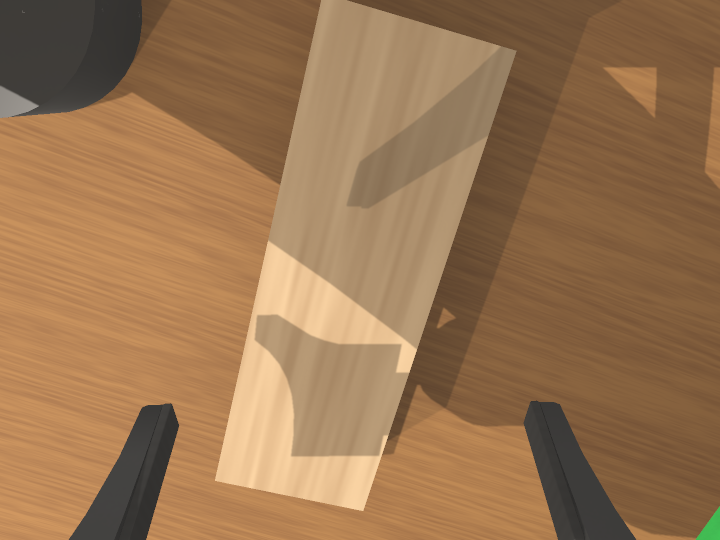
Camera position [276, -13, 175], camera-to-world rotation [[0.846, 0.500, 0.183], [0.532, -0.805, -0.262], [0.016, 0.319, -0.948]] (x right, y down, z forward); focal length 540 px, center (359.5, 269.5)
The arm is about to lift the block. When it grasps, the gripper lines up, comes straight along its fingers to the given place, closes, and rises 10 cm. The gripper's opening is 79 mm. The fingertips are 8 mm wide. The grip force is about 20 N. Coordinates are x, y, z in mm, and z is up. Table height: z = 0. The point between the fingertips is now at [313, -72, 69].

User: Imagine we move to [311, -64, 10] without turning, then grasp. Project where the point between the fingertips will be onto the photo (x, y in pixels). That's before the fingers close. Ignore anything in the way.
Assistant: [358, 288]

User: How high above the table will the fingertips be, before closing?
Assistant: 10 mm

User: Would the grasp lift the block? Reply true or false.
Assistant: true
